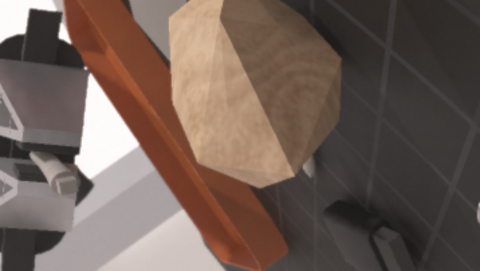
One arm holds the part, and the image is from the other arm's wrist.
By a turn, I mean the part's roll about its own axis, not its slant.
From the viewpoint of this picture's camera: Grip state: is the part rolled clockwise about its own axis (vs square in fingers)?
no

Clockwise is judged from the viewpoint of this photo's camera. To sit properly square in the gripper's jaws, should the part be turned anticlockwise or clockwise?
clockwise
